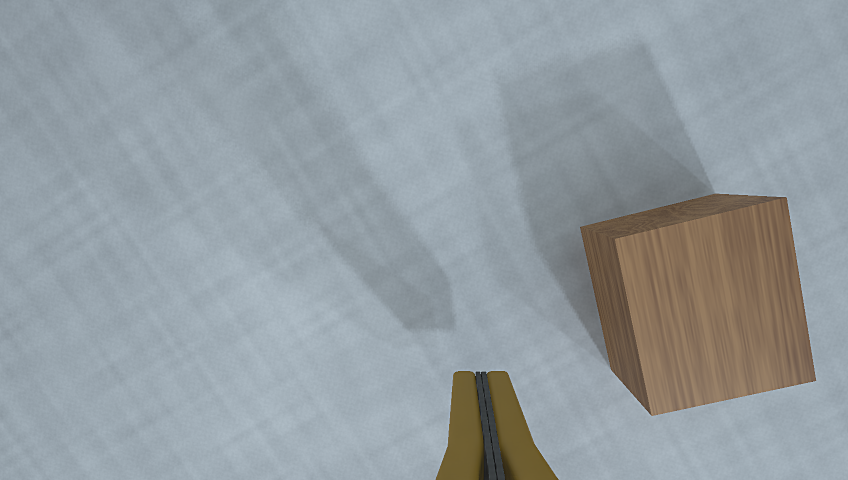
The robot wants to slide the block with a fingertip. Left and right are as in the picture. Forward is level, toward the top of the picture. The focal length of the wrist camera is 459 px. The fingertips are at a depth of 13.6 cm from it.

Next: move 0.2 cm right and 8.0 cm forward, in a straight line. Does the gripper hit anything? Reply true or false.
false

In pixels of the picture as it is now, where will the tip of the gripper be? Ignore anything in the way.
[493, 114]

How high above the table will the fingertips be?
1.7 cm
